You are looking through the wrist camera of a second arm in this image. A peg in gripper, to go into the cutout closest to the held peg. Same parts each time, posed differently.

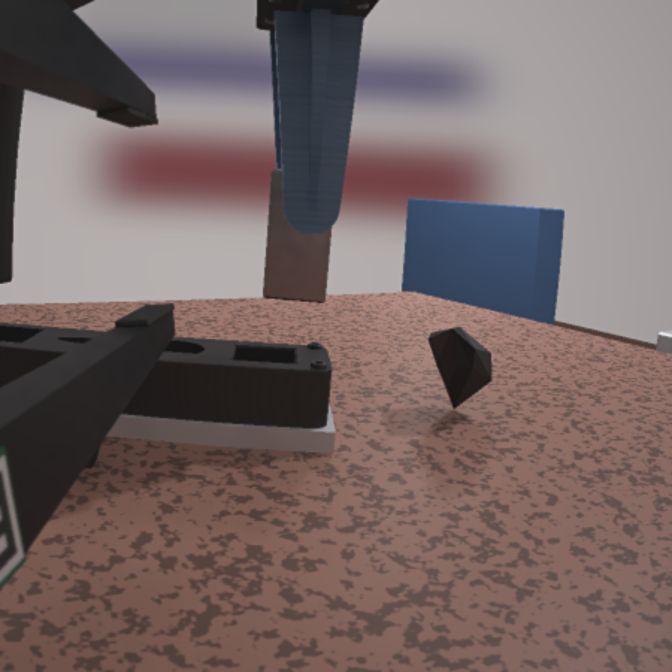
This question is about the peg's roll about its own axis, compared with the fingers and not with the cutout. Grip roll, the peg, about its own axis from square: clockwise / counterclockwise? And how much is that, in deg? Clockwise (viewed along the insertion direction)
clockwise, 7 deg

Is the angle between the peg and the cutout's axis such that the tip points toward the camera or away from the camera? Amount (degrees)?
away, 3 deg

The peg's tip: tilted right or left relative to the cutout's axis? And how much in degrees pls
left, 1 deg

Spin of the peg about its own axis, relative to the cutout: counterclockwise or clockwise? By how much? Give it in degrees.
clockwise, 3 deg

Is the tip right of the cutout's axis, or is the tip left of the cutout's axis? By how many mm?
right, 11 mm

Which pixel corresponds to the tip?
(294, 294)

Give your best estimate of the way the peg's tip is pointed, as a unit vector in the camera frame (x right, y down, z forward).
[-0.06, 0.98, 0.17]

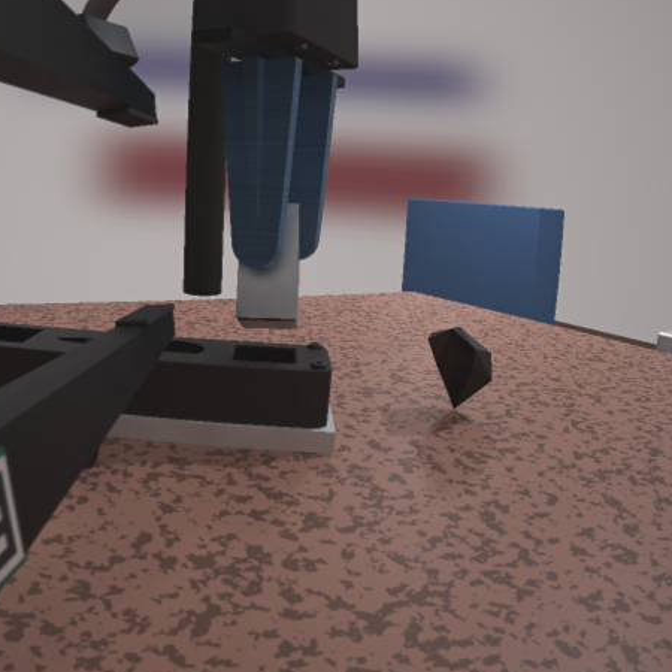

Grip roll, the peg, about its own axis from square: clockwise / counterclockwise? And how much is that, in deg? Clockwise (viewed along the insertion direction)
counterclockwise, 24 deg

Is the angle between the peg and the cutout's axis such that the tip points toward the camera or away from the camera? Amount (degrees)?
toward, 20 deg

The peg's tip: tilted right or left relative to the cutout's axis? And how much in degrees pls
right, 1 deg

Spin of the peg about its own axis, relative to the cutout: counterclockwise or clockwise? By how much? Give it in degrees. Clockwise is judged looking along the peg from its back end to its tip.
clockwise, 4 deg

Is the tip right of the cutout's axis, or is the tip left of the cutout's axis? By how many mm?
right, 1 mm

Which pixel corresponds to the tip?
(267, 324)

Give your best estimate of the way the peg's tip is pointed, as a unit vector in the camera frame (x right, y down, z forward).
[-0.05, 0.97, -0.24]

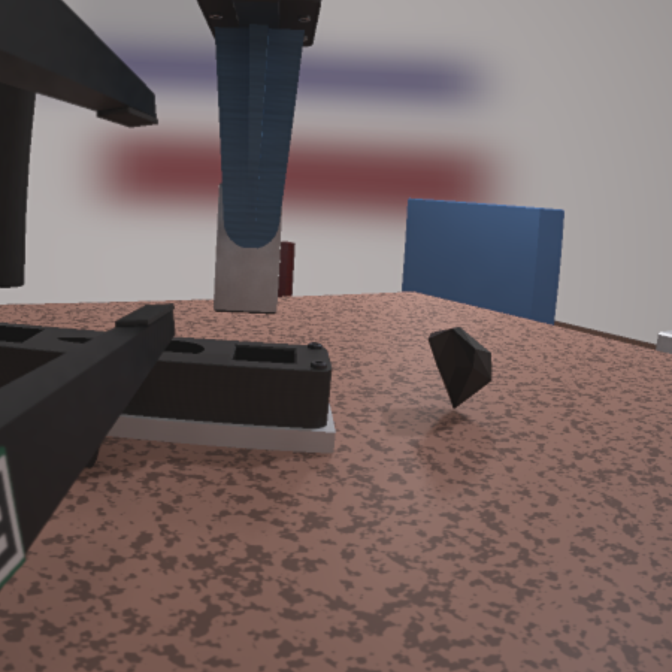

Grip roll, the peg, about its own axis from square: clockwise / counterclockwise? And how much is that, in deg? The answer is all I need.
counterclockwise, 6 deg

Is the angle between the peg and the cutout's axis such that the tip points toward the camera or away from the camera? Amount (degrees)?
toward, 3 deg

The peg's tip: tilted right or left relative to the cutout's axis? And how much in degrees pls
0 deg

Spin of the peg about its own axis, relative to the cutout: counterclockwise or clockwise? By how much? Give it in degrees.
counterclockwise, 6 deg

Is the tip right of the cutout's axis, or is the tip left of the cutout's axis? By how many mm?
left, 10 mm

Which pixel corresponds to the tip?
(243, 309)

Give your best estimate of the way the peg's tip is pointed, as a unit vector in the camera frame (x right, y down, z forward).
[-0.05, 1.00, 0.06]

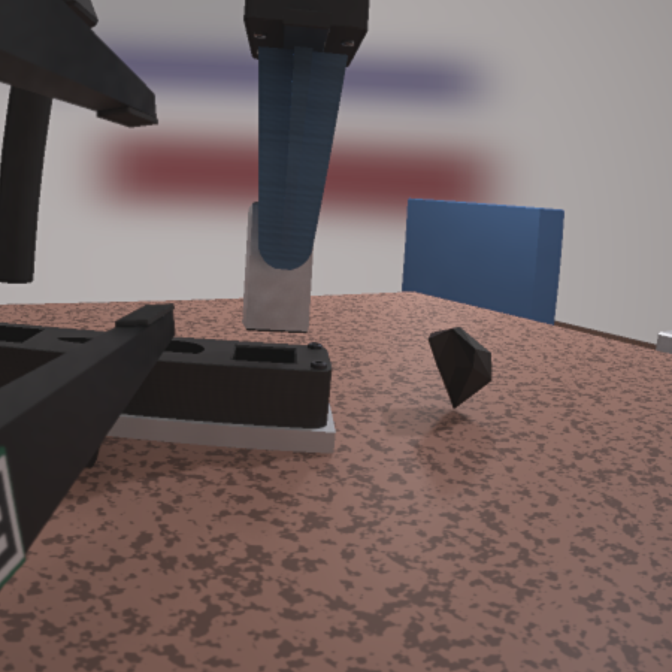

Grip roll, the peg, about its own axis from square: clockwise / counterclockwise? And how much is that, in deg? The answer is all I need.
counterclockwise, 6 deg

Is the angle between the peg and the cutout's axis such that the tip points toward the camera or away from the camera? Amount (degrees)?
toward, 7 deg

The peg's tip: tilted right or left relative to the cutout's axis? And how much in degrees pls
0 deg

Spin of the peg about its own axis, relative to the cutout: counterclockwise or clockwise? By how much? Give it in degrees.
counterclockwise, 6 deg

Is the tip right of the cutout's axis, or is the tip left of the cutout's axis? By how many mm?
right, 3 mm

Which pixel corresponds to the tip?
(273, 329)

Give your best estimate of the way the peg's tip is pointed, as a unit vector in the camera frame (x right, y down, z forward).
[-0.06, 1.00, -0.01]

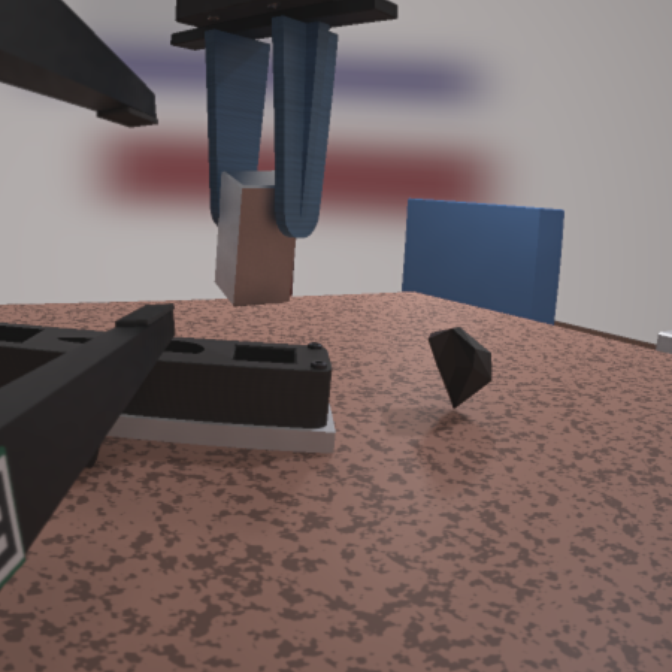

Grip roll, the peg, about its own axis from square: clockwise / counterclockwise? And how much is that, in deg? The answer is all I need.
clockwise, 25 deg

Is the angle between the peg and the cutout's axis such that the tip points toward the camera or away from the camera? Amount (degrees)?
away, 15 deg

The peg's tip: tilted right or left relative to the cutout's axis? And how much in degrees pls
left, 2 deg

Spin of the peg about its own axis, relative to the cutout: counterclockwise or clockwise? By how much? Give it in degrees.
counterclockwise, 24 deg

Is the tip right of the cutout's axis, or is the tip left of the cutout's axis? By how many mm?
left, 7 mm

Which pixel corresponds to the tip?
(251, 293)

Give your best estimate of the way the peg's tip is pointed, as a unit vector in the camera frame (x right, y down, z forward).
[-0.06, 0.93, 0.35]

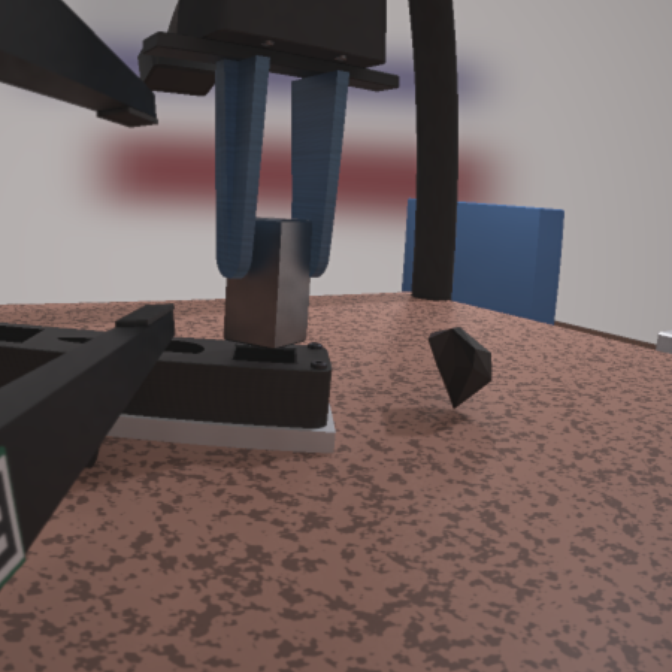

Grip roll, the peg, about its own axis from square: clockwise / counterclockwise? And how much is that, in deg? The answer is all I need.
counterclockwise, 26 deg

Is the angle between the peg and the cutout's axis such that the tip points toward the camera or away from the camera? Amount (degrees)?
toward, 1 deg

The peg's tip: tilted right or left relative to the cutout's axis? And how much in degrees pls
0 deg

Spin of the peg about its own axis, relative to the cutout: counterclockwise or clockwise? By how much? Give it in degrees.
clockwise, 32 deg

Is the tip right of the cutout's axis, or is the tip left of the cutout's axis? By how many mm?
0 mm

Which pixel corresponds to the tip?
(265, 341)

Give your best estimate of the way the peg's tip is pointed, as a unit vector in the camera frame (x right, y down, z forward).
[-0.05, 1.00, 0.08]

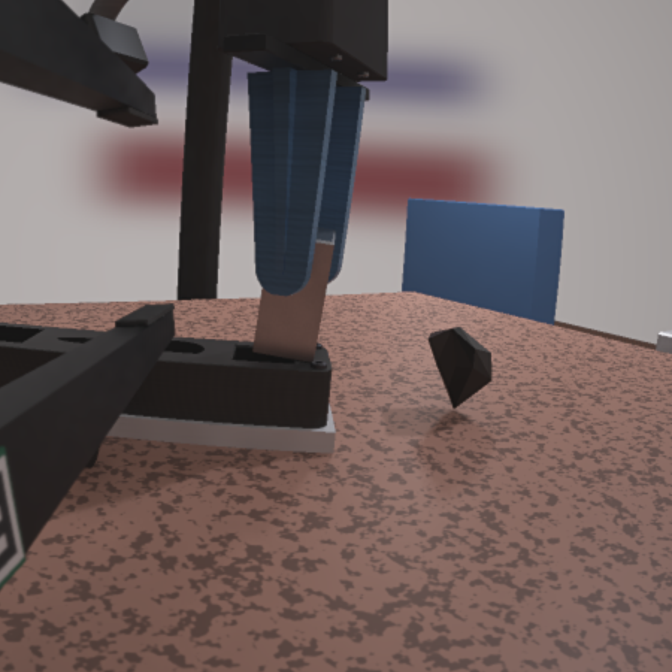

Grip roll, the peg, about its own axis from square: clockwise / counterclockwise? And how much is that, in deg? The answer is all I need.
counterclockwise, 20 deg

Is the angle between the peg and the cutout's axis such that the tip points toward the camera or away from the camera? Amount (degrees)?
away, 9 deg

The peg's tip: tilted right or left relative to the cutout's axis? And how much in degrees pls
left, 5 deg

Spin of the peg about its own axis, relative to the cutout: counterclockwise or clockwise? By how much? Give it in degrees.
clockwise, 5 deg

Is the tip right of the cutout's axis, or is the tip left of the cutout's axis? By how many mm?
right, 9 mm

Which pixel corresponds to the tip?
(285, 348)

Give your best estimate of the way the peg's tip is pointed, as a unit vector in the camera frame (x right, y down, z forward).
[-0.12, 0.96, 0.27]

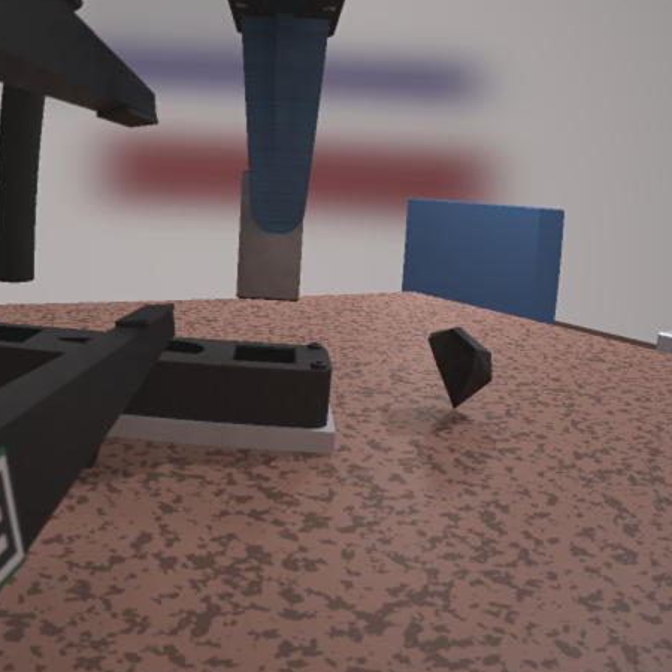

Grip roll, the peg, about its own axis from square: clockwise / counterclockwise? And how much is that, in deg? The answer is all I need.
0 deg

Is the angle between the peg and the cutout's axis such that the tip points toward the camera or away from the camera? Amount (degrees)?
0 deg

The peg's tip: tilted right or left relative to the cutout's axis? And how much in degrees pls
0 deg

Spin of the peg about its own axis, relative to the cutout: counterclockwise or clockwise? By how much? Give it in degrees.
0 deg

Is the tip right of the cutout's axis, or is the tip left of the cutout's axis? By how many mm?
0 mm

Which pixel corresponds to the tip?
(268, 295)

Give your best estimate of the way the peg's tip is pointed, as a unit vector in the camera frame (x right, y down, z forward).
[-0.04, 0.99, 0.11]
